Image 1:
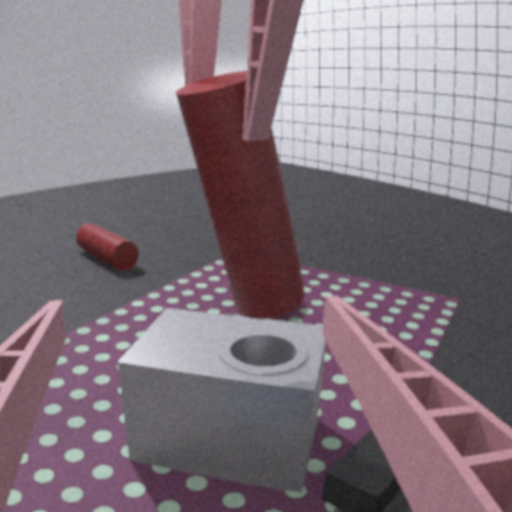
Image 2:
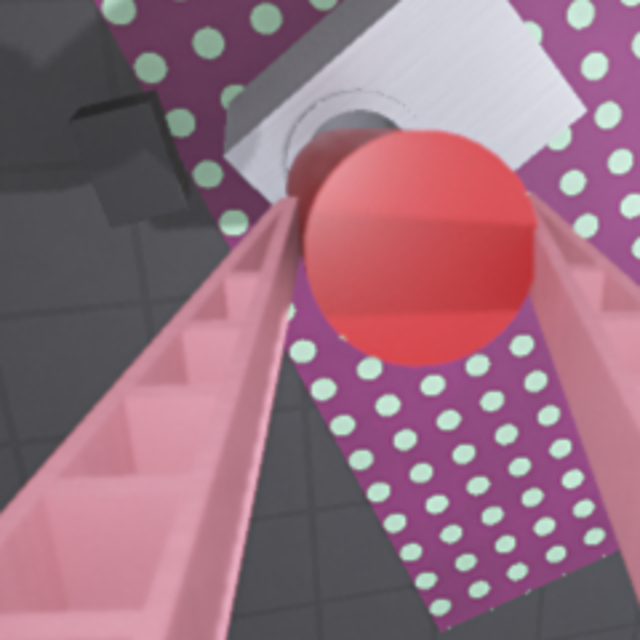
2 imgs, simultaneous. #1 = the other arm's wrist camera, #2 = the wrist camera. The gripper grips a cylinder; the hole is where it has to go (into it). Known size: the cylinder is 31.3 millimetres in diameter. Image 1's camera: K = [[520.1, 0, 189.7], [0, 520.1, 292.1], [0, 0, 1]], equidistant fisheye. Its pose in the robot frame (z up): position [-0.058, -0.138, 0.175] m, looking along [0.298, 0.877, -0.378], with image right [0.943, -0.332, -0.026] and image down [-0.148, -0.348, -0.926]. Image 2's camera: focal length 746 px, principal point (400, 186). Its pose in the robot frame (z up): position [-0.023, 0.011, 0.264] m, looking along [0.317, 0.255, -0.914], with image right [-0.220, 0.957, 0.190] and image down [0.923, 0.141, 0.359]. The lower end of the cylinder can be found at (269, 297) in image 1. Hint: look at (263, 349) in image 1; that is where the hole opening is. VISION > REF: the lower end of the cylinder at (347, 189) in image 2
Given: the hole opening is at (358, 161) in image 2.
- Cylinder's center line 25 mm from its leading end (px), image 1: (258, 247)
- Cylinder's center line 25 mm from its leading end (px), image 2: (359, 198)
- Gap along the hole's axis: 30.0 mm
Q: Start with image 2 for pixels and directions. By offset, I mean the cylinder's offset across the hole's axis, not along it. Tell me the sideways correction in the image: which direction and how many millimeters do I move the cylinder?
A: Right, 5.5 mm
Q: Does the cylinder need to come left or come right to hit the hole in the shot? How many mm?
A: Right, 5.5 mm
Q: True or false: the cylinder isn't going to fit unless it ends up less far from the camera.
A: False
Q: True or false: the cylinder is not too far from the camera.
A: True
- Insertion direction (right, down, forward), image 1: [0.03, 0.93, 0.38]
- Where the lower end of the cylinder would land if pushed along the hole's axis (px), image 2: (334, 151)
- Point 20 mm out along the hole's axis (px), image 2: (368, 185)
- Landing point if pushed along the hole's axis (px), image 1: (267, 357)
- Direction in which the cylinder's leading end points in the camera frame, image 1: [0.26, 0.82, 0.51]
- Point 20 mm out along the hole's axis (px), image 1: (264, 311)
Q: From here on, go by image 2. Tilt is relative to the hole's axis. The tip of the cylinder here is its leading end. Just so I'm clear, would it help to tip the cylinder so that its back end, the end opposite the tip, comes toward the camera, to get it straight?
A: No
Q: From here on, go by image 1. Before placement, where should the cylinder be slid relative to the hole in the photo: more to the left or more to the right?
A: It should be slid more to the left.
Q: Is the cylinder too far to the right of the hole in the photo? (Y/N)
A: Y
